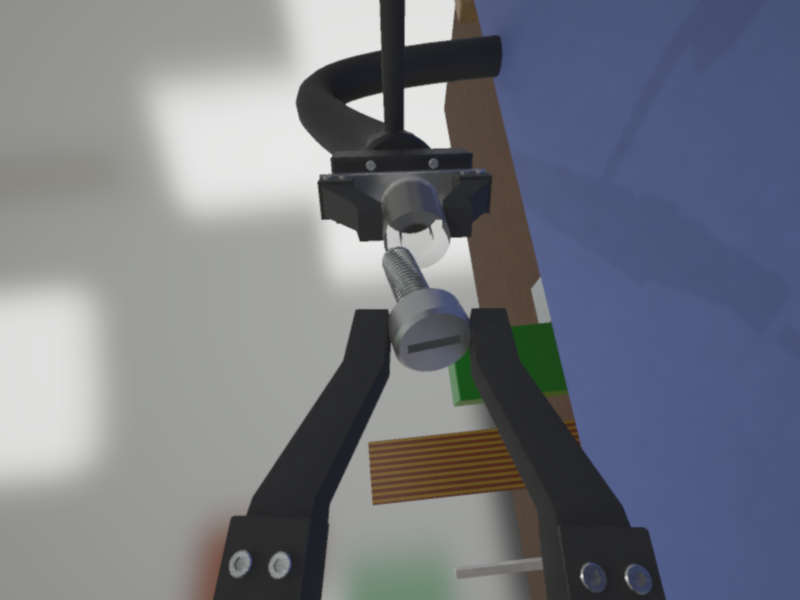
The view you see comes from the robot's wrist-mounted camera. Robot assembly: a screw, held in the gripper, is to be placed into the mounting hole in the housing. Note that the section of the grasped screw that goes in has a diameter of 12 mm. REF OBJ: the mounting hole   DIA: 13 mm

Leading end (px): (396, 259)
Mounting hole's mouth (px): (417, 241)
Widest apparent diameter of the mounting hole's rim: 34 px
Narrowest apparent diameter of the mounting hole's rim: 29 px
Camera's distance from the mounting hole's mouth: 15.5 cm
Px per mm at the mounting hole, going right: 2.6
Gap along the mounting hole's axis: 7.7 mm
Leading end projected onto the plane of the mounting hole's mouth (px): (395, 248)
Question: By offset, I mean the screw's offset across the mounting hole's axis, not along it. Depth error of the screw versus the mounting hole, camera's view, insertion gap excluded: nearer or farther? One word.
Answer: farther
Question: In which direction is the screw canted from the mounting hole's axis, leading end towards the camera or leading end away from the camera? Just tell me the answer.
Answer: Away
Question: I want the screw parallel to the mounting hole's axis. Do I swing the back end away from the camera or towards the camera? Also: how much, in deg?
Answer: Away, 3 degrees
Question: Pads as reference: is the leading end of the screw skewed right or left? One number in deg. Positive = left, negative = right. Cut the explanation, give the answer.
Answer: 16
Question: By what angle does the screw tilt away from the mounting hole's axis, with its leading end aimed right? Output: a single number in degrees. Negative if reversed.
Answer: -10
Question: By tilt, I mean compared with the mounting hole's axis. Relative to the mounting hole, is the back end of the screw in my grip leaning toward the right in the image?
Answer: Yes
